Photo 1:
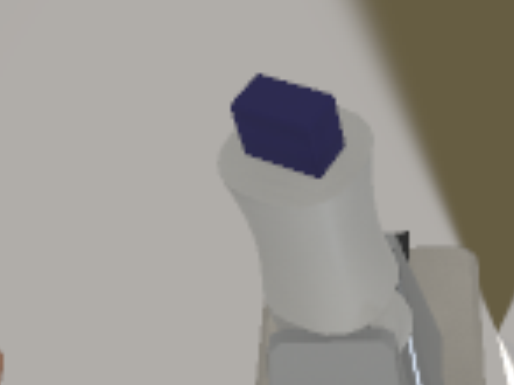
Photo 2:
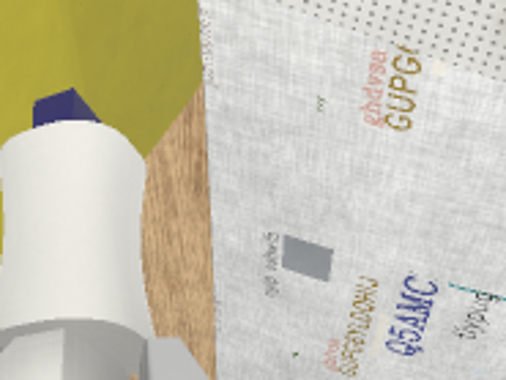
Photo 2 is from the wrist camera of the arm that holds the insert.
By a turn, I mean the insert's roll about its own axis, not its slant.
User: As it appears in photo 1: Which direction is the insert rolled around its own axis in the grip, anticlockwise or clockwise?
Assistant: clockwise
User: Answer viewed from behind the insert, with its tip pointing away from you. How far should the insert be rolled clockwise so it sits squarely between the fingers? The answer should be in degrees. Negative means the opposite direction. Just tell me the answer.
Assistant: 28.5
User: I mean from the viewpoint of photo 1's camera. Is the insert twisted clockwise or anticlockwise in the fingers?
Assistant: clockwise
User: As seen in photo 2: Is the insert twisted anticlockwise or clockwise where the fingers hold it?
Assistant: anticlockwise
